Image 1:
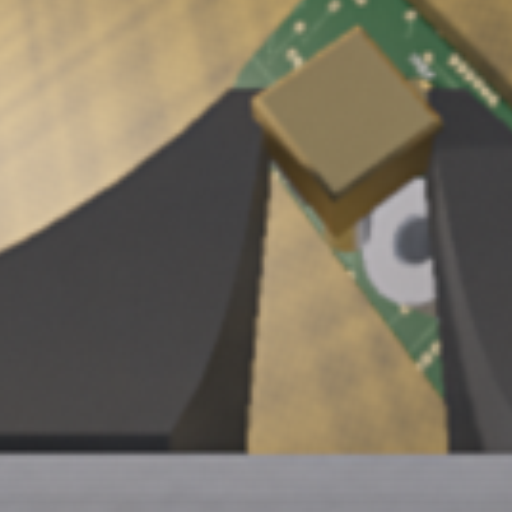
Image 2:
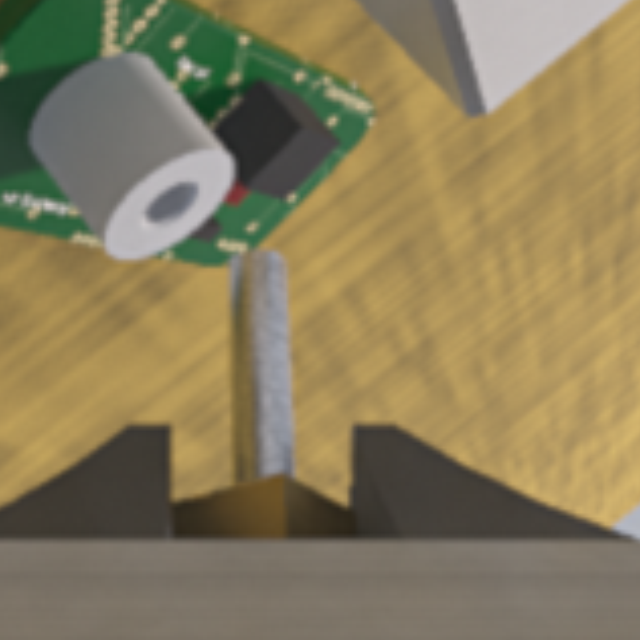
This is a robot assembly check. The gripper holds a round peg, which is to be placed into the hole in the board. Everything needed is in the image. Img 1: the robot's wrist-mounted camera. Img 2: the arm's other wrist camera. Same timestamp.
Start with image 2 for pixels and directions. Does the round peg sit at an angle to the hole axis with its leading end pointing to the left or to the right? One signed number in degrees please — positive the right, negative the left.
31.8
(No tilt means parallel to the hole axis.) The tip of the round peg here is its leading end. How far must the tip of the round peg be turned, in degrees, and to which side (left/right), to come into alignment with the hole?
31.8 degrees, left
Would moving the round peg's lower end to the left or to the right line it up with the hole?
left
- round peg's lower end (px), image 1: (347, 229)
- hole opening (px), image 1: (416, 240)
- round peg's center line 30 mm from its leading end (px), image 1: (347, 118)
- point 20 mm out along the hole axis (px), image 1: (308, 189)
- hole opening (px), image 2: (170, 205)
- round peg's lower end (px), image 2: (257, 264)
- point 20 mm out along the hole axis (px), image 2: (304, 378)
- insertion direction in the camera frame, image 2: [-0.56, -0.70, 0.45]
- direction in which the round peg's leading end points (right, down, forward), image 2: [0.00, -0.84, 0.54]
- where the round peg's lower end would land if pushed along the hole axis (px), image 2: (195, 187)
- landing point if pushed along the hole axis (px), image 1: (395, 251)
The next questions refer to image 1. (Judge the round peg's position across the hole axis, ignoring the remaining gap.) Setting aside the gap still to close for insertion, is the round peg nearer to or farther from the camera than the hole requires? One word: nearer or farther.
farther
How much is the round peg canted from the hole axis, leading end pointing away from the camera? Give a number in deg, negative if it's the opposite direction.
30.0
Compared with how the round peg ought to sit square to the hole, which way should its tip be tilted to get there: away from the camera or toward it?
Toward it
